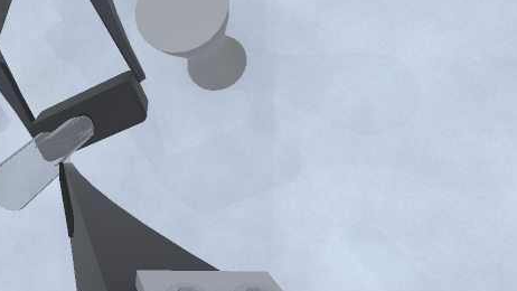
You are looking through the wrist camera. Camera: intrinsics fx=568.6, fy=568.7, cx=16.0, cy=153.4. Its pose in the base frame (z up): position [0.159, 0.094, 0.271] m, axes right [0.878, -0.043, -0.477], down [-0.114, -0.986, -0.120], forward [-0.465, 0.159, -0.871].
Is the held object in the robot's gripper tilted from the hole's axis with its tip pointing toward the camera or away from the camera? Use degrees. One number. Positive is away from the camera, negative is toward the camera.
-10
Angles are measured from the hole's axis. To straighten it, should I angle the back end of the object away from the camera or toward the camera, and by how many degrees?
Toward the camera, 10 degrees
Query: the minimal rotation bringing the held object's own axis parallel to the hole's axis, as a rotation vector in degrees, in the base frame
[0, 15, 8]
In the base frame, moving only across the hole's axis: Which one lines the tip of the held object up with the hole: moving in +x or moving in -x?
-x
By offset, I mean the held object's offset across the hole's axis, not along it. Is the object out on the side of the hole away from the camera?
No
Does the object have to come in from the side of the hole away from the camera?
No
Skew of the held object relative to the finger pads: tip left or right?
Right
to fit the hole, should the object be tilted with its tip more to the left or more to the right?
left
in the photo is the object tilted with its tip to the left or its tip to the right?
right
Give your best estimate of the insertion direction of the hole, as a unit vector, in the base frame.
[-0.18, 0.47, -0.86]
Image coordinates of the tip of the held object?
[85, 123]
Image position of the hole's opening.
[84, 121]
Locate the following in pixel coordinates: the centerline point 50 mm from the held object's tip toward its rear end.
[9, 187]
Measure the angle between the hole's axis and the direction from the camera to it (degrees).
18°
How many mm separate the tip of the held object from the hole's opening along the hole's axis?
29.9 mm
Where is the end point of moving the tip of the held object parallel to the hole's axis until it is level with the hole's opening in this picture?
[95, 100]
